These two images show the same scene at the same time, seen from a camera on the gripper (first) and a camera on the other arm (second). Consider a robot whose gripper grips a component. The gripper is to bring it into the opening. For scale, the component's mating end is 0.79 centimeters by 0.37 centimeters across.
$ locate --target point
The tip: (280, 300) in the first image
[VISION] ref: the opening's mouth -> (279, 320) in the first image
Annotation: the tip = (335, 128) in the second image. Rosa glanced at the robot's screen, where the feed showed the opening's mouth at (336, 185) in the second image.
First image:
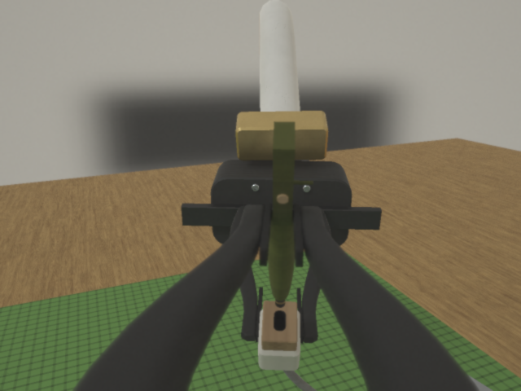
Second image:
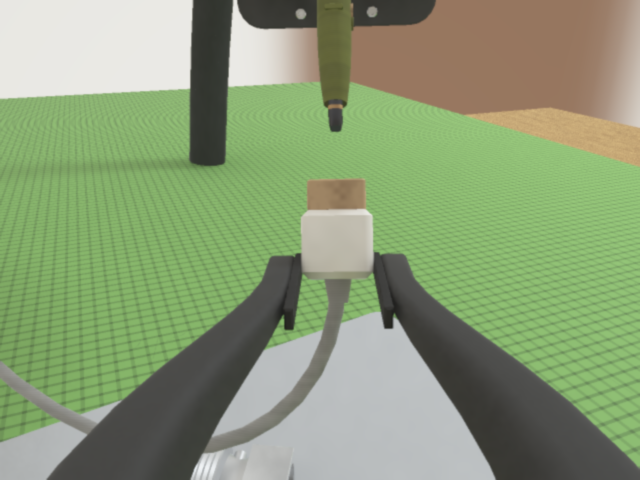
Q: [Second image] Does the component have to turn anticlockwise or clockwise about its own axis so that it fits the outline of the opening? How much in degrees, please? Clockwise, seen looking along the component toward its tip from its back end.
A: 0 deg

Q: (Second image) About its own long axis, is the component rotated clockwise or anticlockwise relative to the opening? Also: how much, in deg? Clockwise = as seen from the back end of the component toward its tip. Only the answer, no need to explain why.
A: 0 deg

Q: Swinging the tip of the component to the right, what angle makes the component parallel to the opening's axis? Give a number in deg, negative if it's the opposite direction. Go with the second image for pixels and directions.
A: 0

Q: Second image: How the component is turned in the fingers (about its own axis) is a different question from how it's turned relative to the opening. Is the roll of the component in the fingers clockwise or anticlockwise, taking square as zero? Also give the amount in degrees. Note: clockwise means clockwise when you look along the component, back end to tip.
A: 0 deg

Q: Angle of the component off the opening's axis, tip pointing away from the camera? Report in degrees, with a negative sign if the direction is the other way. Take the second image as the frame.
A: 0

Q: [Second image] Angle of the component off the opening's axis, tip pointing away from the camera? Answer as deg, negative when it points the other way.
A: 0
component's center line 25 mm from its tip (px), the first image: (281, 261)
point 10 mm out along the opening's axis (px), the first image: (280, 307)
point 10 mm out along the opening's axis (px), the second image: (336, 147)
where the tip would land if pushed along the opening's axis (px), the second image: (336, 185)
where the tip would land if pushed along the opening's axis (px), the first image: (279, 320)
